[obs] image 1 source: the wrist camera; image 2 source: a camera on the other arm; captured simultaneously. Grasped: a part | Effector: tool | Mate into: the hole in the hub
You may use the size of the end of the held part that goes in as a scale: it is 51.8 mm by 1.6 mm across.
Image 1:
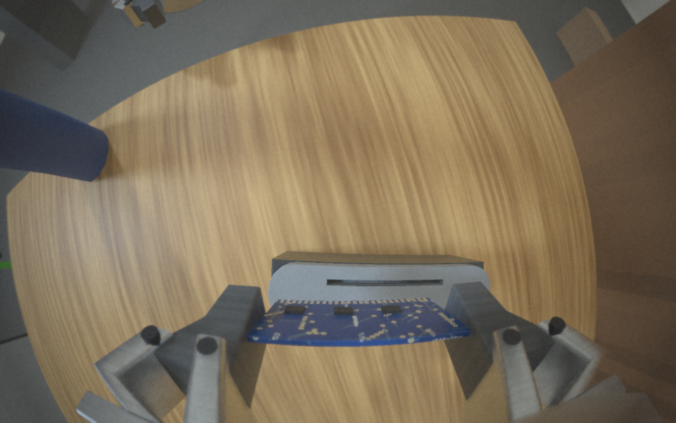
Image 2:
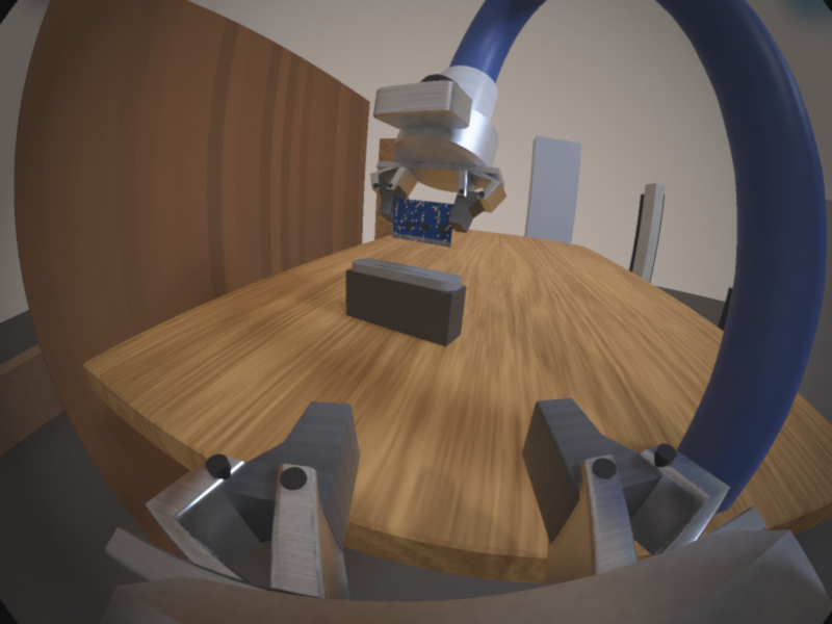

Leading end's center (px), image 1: (354, 302)
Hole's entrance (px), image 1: (388, 283)
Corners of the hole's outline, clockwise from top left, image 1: (327, 279), (443, 279), (443, 285), (327, 285)
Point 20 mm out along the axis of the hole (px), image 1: (399, 294)
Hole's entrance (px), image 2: (399, 269)
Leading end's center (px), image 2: (420, 242)
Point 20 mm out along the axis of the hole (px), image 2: (400, 245)
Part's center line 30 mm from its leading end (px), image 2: (423, 204)
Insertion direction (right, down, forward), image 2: [-0.06, 0.94, 0.35]
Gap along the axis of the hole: 24.8 mm
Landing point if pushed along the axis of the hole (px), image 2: (418, 272)
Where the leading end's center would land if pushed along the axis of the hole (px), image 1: (348, 286)

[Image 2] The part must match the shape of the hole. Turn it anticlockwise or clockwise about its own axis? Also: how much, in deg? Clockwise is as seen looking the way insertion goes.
Clockwise, 2°

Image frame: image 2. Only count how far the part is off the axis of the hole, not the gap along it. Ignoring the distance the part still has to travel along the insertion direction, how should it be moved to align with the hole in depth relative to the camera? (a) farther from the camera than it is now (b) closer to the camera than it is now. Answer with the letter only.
a

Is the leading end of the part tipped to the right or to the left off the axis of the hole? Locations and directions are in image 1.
Right

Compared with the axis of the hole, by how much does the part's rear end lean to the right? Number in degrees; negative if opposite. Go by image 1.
-2

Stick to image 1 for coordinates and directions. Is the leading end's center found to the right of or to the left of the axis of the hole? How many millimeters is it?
Left, 17.1 mm
